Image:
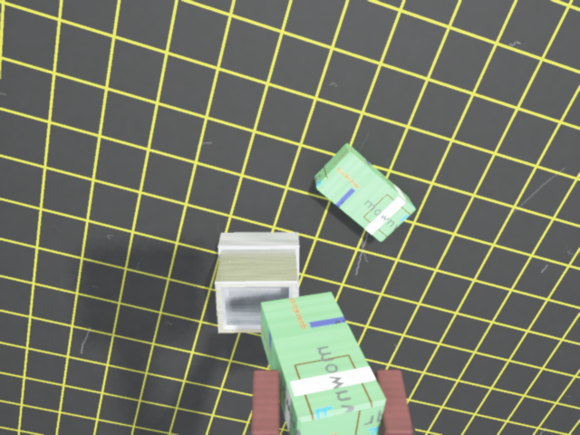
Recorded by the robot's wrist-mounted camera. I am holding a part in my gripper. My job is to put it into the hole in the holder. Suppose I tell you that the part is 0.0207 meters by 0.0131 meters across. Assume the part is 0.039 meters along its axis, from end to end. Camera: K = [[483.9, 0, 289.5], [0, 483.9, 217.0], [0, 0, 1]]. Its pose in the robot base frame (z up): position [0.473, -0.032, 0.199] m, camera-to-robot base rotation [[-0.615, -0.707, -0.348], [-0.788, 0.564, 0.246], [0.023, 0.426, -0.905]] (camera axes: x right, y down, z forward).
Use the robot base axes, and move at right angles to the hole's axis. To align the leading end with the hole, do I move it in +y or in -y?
+y
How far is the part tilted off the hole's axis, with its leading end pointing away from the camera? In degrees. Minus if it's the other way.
-6
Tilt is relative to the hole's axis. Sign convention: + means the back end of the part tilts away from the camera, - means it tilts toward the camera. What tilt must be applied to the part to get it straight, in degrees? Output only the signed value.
-6
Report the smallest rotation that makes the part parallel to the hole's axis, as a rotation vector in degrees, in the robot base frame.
[-7, 14, 0]
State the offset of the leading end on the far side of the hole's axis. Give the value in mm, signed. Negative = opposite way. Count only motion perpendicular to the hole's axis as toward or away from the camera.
-29.9
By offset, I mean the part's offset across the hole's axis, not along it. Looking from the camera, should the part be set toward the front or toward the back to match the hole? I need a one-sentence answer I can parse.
It should be set toward the back.
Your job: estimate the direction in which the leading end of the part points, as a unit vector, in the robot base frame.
[0.24, 0.12, -0.97]
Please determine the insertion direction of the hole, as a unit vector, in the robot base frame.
[0.00, 0.00, -1.00]
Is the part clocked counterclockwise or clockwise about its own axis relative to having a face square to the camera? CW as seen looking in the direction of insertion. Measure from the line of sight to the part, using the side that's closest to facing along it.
clockwise
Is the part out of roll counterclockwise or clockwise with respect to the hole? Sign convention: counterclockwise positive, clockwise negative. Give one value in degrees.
-1
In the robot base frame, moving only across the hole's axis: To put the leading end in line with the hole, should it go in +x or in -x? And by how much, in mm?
14.9 mm -x
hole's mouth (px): (257, 308)
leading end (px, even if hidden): (295, 312)
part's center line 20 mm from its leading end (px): (315, 364)
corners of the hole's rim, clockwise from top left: (223, 289), (289, 289), (289, 326), (226, 326)
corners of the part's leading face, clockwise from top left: (263, 302), (327, 292), (324, 322), (262, 332)
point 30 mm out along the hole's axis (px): (253, 360)
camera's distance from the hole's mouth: 19.7 cm
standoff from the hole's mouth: 43.3 mm
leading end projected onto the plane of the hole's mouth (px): (291, 242)
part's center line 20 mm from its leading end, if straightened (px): (297, 359)
